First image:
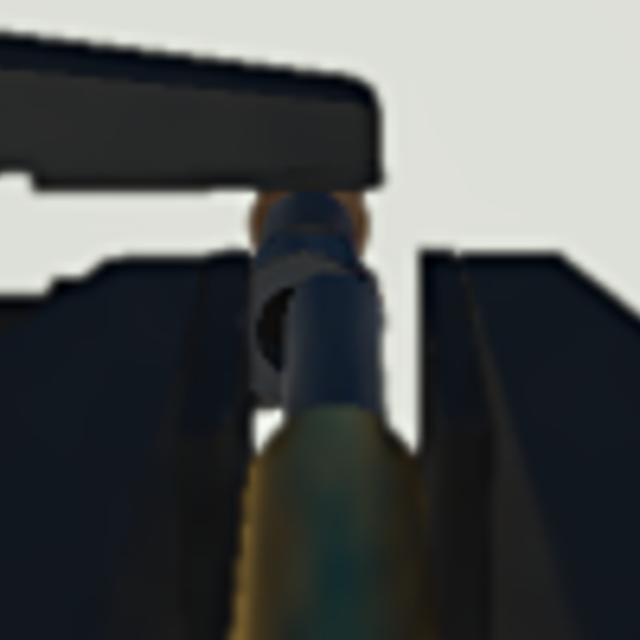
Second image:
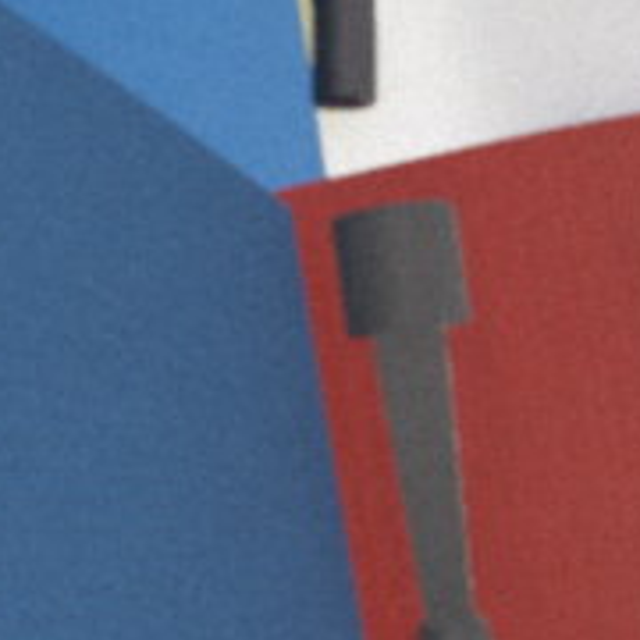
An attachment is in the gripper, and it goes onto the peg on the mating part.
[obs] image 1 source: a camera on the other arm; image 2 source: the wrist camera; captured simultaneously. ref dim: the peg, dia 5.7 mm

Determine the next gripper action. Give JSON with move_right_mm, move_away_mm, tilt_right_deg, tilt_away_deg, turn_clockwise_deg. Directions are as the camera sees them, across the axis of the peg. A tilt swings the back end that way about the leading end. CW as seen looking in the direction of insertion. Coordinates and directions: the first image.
{"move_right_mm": 1.8, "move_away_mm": -3.8, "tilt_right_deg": 0, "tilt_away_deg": -7, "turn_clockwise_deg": 0}
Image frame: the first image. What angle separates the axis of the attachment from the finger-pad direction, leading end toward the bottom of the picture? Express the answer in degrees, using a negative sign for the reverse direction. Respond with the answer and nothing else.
-7
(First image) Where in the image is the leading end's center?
(303, 331)
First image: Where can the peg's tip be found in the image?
(333, 315)
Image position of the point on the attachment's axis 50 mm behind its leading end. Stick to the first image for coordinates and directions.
(308, 235)
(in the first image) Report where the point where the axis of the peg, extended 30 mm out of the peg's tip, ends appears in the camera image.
(332, 202)
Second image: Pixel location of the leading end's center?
(391, 211)
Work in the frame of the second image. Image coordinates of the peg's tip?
(345, 106)
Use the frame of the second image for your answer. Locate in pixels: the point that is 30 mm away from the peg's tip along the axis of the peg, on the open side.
(355, 453)
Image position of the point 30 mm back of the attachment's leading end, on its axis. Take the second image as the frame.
(442, 563)
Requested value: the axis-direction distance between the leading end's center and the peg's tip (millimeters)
9.6 mm
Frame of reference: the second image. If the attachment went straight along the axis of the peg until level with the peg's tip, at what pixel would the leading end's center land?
(389, 100)
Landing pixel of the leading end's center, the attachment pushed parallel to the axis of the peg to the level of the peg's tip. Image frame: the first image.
(302, 375)
